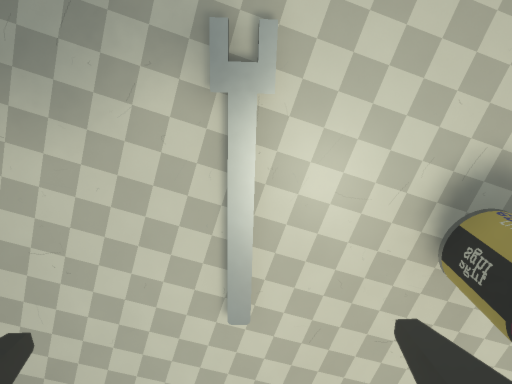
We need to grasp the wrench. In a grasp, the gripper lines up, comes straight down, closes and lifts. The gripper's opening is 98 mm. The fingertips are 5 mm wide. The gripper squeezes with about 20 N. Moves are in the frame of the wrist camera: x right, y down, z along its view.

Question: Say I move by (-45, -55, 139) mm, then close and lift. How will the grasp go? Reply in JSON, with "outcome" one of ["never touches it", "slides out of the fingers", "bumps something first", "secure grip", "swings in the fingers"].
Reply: {"outcome": "bumps something first"}

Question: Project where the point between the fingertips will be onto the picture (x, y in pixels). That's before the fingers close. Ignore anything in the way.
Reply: (173, 166)
